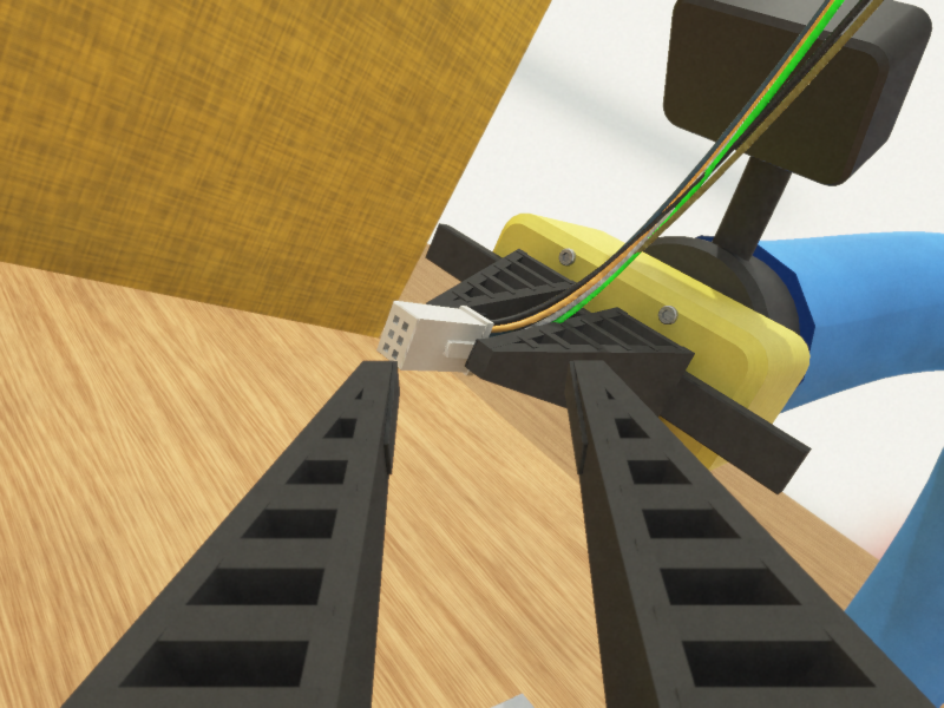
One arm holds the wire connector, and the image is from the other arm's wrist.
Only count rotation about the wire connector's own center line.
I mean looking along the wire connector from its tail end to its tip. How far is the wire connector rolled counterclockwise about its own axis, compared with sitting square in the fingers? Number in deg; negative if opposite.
-4
